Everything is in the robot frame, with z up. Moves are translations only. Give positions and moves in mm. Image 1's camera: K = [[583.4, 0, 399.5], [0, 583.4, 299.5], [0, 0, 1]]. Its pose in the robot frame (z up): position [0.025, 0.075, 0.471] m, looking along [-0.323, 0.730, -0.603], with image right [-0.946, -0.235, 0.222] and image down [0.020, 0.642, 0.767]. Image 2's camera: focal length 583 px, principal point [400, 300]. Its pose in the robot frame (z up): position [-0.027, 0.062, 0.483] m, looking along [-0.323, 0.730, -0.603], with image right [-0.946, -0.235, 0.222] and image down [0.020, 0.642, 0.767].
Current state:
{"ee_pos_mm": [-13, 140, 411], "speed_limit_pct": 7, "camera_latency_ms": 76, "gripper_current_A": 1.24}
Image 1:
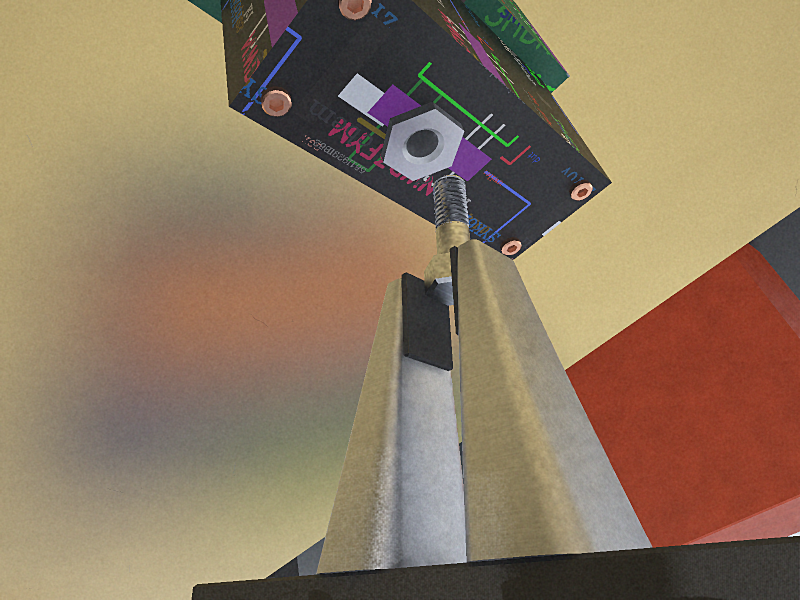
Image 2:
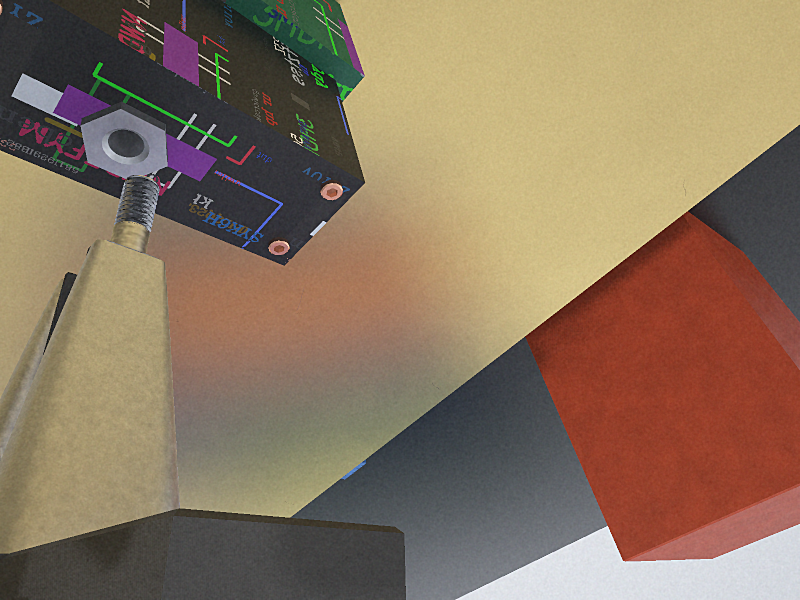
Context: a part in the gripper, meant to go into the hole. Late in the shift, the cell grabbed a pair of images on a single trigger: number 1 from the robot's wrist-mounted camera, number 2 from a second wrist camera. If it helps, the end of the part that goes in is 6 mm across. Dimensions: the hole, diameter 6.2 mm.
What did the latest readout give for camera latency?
76 ms

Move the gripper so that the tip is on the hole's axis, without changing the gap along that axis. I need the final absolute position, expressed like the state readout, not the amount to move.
[-10, 138, 411]
